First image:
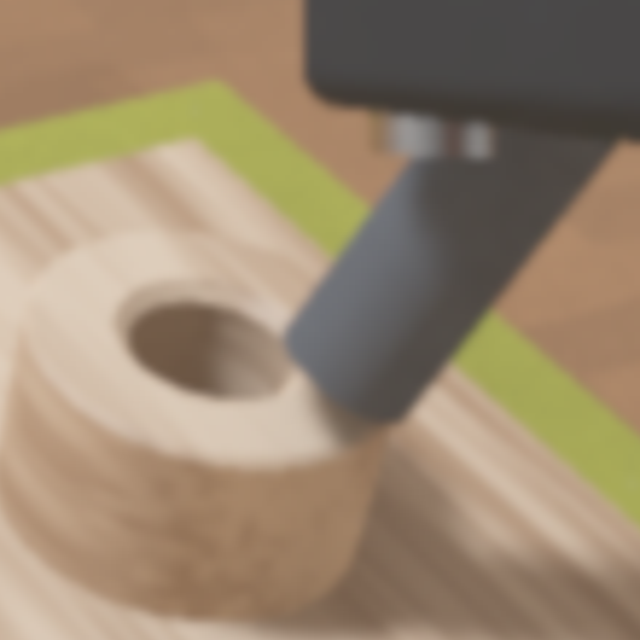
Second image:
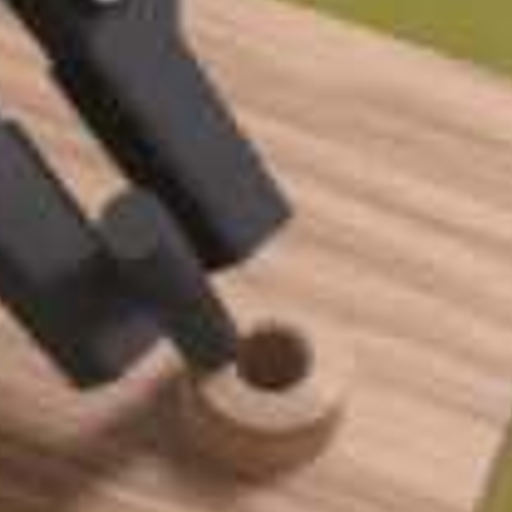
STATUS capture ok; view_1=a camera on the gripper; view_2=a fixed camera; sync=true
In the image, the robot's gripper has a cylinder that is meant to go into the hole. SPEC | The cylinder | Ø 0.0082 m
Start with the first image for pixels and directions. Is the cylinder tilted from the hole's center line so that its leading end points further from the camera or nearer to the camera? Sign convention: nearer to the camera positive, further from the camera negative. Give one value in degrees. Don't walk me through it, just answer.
+10
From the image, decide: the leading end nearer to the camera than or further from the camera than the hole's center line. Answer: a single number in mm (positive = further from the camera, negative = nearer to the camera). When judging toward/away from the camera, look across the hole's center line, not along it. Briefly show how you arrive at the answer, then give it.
The first image: leading end at (346, 372), hole at (214, 338)
The second image: leading end at (209, 341), hole at (271, 357)
Let g be the gap along the axis, d the offset away from the first image's camera, and s the offset to the right in the first image
s ≈ 7.4 mm
In the first image it looks 0.0 mm out along the axis: 0.82 g + 0.57 d - 0.02 s = 0.0
In the second image it looks 0.5 mm out along the axis: 0.53 g - 0.72 d - 0.45 s = 0.5
Solving: g = 2.6 mm, d = -3.4 mm
So: -3.4
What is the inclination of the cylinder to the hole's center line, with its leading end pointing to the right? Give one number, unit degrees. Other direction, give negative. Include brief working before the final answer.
Leading end at (346, 372)
10 mm back along its center line: (451, 233)
If it were straight, that would be at (388, 221)
The difference has a component of 65.2 px to the right
At about 19.3 px/mm, that's 65.2 / 19.3 = 3.4 mm
Its upper end leans asin(3.4 / 10) = 20° that way, so its leading end points to the left
So: -20
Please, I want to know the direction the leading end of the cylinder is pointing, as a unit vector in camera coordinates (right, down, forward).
[-0.50, 0.77, 0.40]
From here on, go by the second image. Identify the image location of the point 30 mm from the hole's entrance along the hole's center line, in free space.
(295, 227)
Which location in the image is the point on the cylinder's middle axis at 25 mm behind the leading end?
(174, 287)
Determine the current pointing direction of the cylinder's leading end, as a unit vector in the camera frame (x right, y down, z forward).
[0.24, 0.13, 0.96]
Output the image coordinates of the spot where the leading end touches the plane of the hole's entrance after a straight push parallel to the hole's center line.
(207, 352)
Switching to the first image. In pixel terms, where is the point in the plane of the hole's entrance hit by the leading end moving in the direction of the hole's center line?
(335, 409)
